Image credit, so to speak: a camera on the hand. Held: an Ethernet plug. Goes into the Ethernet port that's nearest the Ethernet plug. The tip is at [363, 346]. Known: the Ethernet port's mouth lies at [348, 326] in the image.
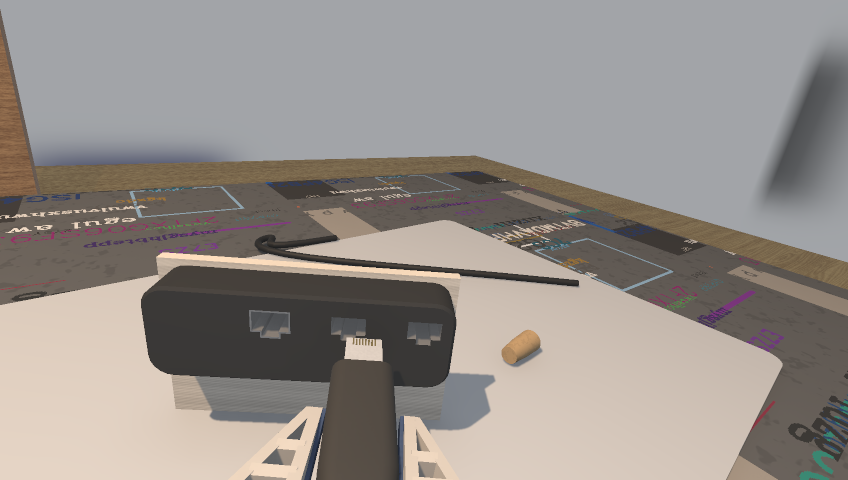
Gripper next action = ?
Swing the Ethernet plug's tail end 3.2° to the left, pivoting on its tip. Twist it 3.0° anticlockwise, as seen from its tail end. Shift the Ethernet plug 6.1 mm to the left and 2.3 mm toward the viewer. Then push it straight in.
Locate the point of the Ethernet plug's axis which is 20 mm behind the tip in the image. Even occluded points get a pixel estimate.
[361, 387]
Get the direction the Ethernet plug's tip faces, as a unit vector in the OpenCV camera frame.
[-0.11, -0.37, 0.92]
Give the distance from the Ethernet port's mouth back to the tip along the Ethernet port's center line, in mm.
6.8 mm
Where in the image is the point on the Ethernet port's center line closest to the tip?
[346, 338]
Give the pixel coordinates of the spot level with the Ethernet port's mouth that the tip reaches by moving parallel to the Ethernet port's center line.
[365, 334]
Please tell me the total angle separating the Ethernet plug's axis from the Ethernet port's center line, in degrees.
3.2°
